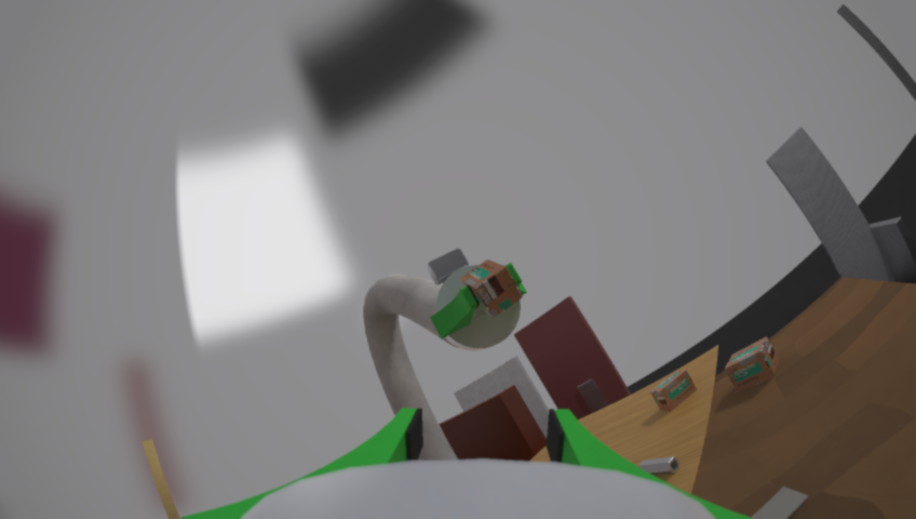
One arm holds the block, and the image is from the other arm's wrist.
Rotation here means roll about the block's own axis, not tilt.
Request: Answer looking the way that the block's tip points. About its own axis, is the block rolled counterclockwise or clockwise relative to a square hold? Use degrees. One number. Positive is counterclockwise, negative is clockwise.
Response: -7

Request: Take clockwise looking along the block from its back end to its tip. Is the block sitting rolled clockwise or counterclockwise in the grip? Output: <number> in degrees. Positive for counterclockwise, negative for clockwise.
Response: -7
